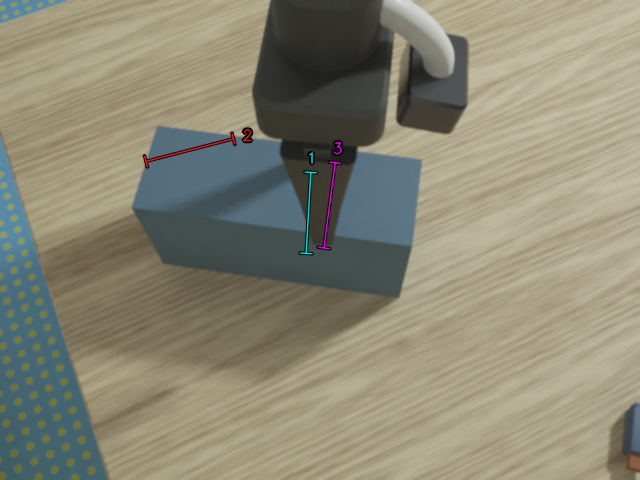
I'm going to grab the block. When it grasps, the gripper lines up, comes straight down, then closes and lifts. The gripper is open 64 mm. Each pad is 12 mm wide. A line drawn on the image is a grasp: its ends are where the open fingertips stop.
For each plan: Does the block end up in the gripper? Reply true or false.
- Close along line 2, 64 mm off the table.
false
